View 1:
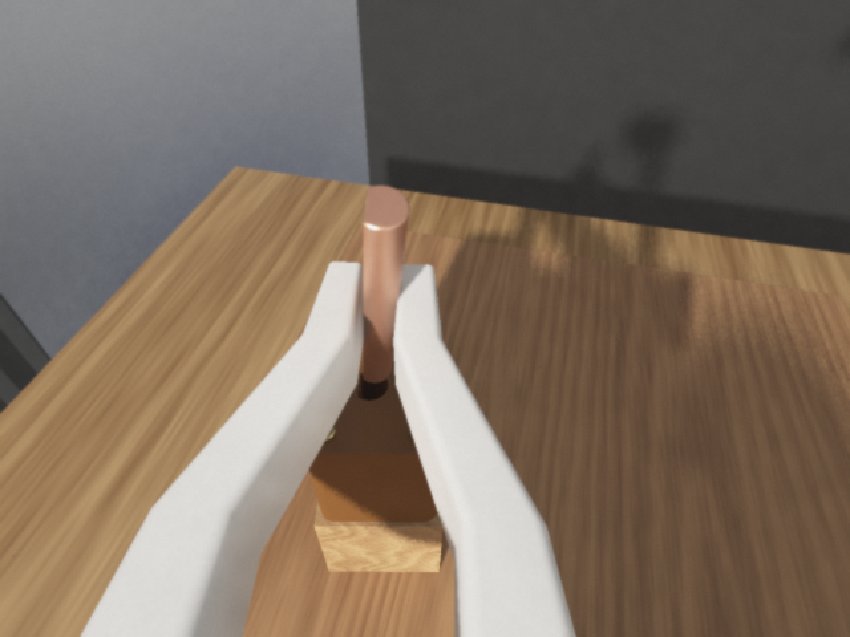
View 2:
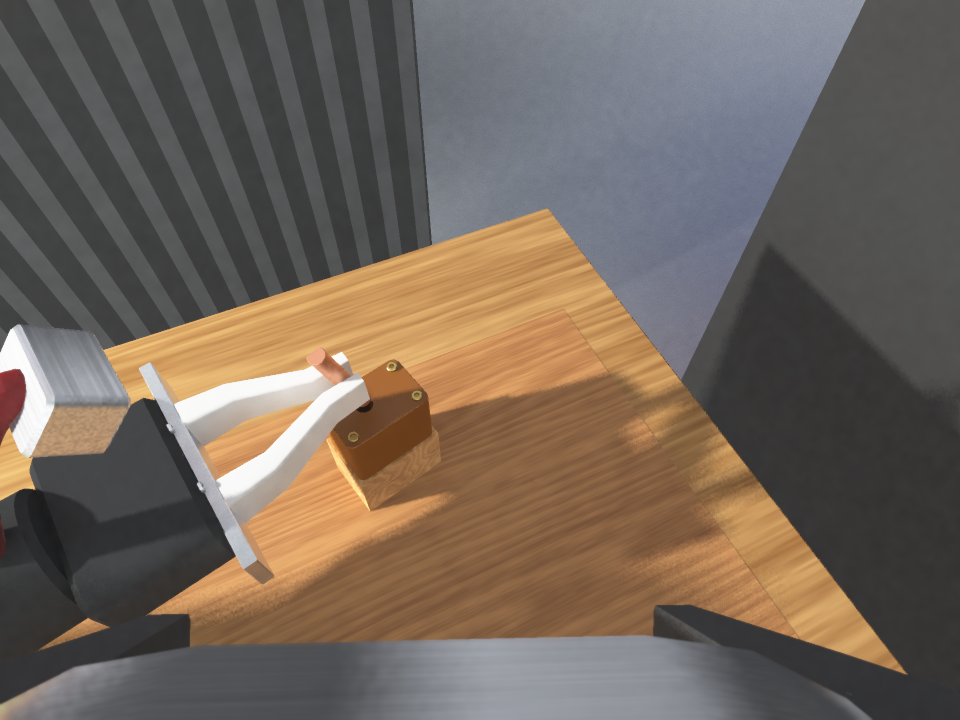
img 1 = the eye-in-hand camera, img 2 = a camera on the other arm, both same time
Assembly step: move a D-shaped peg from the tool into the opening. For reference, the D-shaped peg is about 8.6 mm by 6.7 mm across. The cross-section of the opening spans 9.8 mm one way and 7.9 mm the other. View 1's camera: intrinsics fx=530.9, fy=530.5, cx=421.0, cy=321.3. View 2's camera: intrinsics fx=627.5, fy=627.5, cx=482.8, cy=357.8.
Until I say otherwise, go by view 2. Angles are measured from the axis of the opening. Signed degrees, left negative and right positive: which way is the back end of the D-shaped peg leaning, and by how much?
-13°
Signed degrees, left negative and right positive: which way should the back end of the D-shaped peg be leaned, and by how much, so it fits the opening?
+13°
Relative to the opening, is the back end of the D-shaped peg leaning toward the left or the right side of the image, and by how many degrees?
Toward the left side, 13 degrees
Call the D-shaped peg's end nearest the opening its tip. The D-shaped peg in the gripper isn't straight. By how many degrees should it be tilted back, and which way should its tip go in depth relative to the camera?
10°, tip toward the camera
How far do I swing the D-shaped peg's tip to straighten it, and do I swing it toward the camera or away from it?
10°, toward the camera
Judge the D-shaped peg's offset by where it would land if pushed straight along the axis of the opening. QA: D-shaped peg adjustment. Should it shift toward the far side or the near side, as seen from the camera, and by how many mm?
Far side, 2 mm
